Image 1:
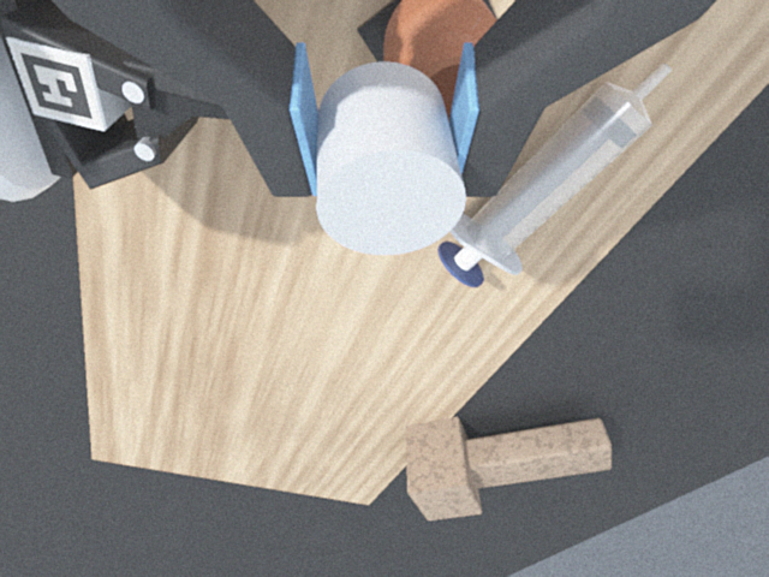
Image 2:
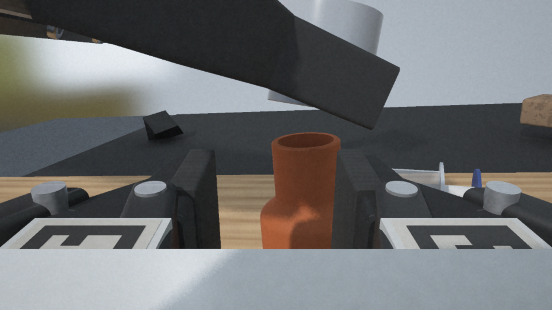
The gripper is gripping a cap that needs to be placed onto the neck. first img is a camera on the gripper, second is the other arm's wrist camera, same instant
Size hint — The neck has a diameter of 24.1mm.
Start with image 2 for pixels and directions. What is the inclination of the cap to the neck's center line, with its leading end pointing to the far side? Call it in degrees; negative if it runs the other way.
-8
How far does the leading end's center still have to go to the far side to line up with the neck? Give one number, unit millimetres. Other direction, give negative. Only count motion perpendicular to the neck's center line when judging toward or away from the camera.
19
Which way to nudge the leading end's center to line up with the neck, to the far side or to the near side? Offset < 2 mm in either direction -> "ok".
far side
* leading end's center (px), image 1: [381, 122]
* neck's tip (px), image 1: [457, 106]
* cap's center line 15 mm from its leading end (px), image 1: [386, 168]
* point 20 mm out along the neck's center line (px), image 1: [467, 141]
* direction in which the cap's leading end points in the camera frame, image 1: [-0.08, -0.83, 0.55]
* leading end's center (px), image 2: [315, 106]
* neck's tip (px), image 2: [305, 140]
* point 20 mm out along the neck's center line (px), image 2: [302, 82]
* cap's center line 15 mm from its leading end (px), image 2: [324, 54]
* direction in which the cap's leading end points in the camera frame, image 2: [-0.15, 0.98, 0.16]
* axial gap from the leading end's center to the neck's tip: 15 mm
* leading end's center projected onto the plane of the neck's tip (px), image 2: [317, 154]
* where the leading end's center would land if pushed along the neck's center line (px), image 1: [381, 98]
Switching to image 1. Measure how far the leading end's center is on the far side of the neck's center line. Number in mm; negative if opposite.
-6
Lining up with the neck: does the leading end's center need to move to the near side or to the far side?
far side
